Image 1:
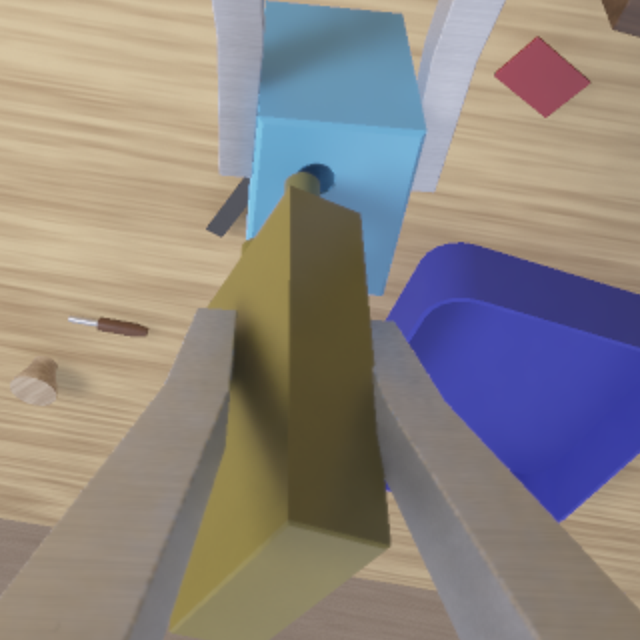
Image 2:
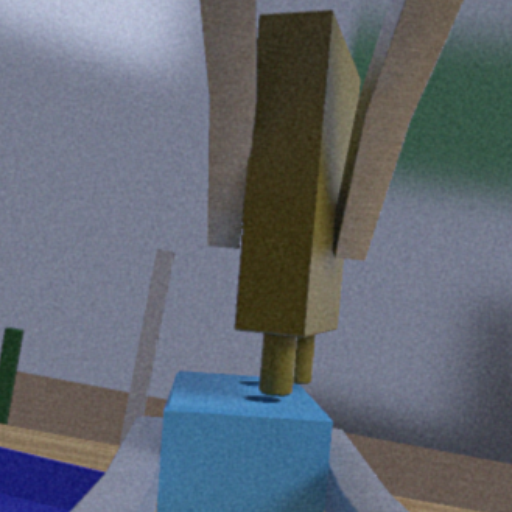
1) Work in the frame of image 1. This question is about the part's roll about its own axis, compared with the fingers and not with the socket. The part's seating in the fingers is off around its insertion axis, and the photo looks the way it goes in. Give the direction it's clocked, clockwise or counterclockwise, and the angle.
clockwise, 22°
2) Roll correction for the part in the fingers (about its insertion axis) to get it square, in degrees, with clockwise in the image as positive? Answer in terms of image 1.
-22°
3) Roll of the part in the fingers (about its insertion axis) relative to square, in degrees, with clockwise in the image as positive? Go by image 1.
22°
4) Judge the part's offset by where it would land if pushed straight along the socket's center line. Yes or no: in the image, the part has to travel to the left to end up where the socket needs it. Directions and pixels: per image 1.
No
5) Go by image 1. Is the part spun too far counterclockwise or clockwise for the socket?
Clockwise
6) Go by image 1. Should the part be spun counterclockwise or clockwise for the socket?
Counterclockwise
